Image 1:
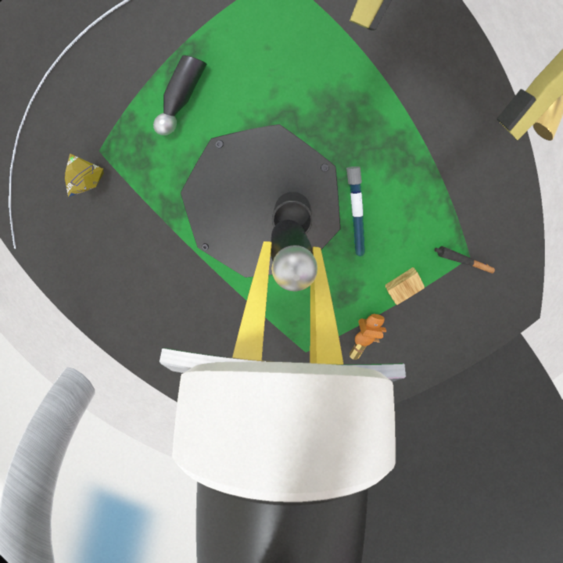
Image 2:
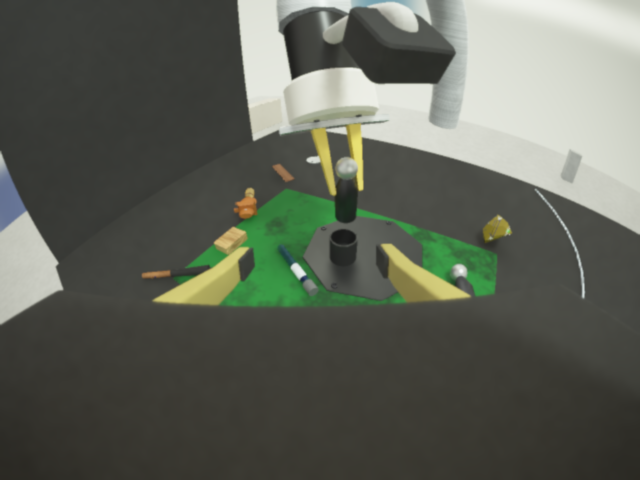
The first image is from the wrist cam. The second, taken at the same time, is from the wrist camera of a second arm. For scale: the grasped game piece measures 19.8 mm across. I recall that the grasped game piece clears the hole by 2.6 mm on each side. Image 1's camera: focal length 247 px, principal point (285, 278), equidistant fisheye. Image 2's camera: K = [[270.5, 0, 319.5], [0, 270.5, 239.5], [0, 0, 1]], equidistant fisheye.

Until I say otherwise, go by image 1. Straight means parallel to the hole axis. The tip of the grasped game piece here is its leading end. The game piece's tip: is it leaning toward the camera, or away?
away
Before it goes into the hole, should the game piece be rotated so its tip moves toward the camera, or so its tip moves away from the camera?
It should be rotated so its tip moves toward the camera.
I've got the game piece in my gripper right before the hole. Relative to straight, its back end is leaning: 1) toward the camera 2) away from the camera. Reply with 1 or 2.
1
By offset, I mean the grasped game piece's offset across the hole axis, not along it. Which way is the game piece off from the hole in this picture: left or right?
left
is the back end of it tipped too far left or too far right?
right
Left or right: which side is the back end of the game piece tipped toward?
Right
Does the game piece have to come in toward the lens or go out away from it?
in
